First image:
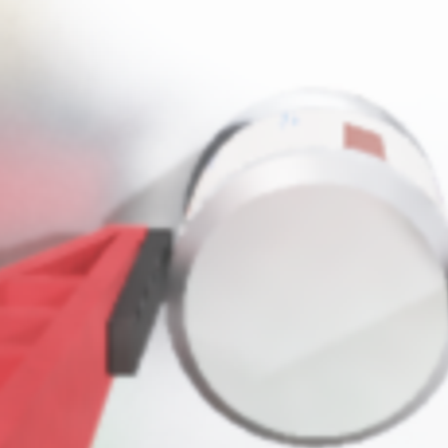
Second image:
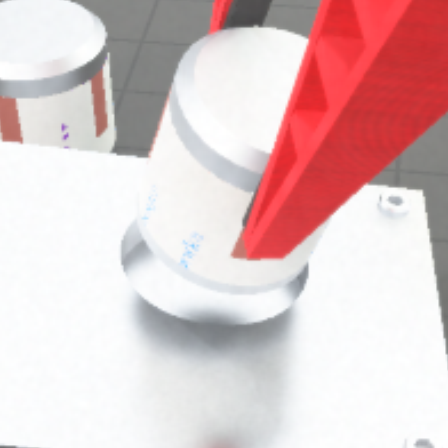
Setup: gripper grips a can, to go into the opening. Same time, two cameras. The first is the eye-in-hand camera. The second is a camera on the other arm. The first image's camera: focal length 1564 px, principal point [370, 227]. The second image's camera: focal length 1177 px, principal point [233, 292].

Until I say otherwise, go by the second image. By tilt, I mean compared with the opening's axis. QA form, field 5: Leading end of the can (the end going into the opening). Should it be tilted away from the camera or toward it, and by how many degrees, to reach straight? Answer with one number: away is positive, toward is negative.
-9°
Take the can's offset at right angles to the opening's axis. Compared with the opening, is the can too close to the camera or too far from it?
Too close
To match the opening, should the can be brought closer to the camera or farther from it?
Farther
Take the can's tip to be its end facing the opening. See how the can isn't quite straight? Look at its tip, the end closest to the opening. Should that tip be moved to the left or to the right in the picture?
Right
